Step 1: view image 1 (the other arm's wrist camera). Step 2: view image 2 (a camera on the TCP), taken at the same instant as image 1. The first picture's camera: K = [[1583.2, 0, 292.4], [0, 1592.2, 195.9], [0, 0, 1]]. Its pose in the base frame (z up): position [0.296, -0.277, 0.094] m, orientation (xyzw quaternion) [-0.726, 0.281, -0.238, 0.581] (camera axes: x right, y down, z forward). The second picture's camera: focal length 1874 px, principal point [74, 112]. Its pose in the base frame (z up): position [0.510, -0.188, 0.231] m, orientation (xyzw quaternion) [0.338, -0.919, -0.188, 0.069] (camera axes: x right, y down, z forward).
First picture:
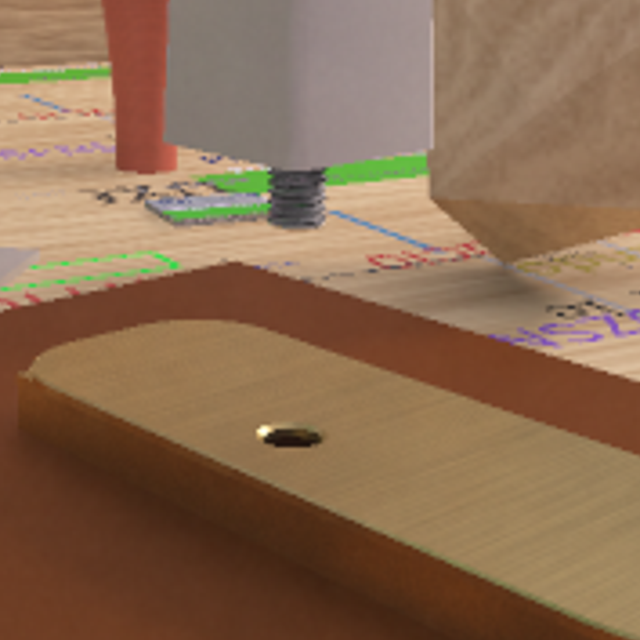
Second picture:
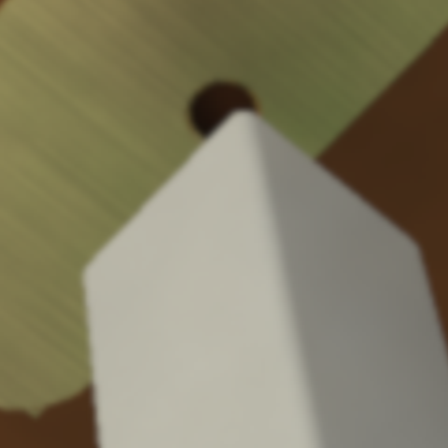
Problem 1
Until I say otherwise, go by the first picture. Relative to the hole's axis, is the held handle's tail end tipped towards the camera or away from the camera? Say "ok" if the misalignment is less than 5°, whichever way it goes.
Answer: ok
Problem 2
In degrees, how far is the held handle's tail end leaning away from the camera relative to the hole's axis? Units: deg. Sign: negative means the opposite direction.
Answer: 0
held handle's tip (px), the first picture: [296, 224]
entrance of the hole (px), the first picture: [292, 435]
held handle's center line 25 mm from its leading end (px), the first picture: [300, 33]
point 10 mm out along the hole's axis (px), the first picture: [293, 364]
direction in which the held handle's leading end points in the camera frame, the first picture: [-0.02, 0.98, 0.21]
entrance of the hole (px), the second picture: [223, 115]
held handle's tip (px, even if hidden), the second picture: [242, 220]
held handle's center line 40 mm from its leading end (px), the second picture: [279, 416]
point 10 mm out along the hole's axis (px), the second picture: [229, 148]
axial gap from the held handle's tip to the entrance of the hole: 29 mm
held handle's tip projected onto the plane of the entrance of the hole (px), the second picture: [223, 115]
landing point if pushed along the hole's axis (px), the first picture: [292, 434]
